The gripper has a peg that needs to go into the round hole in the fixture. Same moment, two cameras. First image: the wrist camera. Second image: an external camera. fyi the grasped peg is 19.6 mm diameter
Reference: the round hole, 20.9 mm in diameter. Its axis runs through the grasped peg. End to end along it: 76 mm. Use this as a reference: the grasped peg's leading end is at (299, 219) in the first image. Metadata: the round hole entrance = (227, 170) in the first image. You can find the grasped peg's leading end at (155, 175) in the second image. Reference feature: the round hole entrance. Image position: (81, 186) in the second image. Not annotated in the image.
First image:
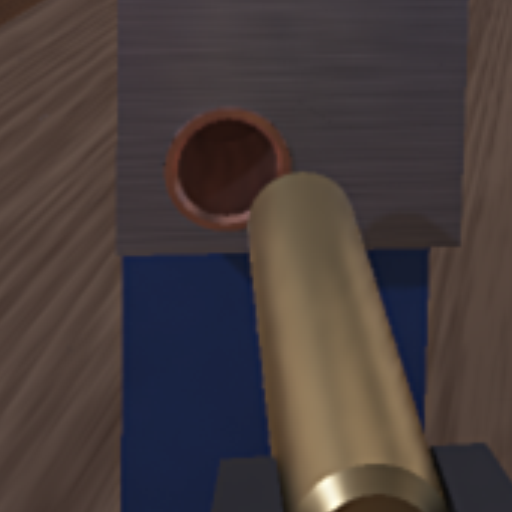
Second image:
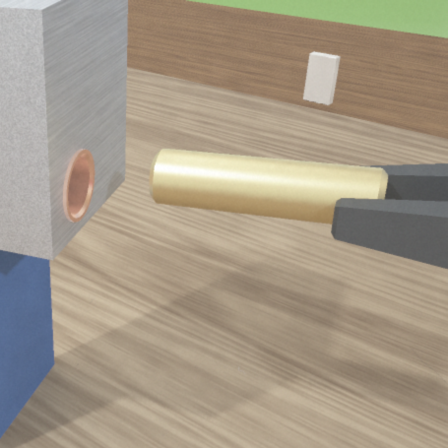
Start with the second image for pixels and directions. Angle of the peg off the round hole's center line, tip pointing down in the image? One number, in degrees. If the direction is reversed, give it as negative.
2.1
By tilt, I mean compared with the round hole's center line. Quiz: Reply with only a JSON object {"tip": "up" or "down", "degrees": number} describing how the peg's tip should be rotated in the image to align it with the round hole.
{"tip": "up", "degrees": 2.1}
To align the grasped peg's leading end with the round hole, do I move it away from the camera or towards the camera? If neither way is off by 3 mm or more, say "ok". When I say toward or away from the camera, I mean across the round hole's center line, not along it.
Towards
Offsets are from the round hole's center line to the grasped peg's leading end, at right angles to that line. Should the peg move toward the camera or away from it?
toward
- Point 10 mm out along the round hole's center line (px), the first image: (228, 195)
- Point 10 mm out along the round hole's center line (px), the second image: (107, 190)
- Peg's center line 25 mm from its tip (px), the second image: (225, 182)
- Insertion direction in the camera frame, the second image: [-0.91, -0.20, 0.37]
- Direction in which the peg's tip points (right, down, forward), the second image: [-0.92, -0.16, 0.37]
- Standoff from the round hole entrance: 2.35 cm
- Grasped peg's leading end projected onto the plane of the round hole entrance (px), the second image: (94, 166)
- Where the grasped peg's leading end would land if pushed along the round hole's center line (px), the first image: (290, 158)
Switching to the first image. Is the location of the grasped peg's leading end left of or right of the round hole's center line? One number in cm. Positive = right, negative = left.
1.31
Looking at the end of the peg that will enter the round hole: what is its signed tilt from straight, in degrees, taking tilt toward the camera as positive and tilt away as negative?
-1.5°
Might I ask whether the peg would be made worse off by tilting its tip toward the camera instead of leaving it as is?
No
